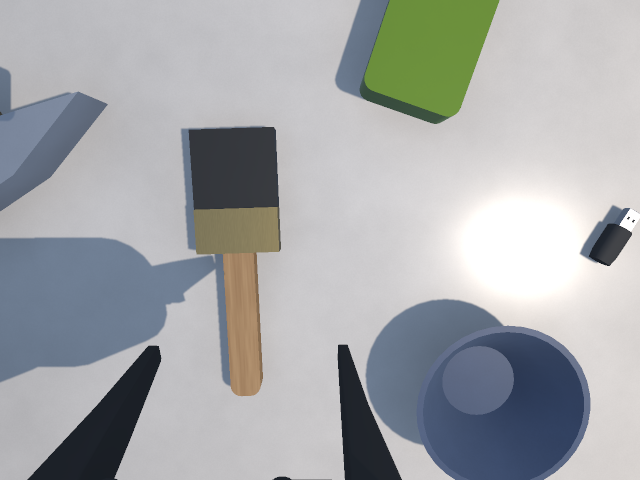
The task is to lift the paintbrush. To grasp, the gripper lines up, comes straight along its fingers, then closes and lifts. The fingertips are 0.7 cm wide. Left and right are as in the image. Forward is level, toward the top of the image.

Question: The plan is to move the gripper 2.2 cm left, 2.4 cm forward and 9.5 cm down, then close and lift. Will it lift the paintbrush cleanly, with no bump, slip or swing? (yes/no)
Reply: no
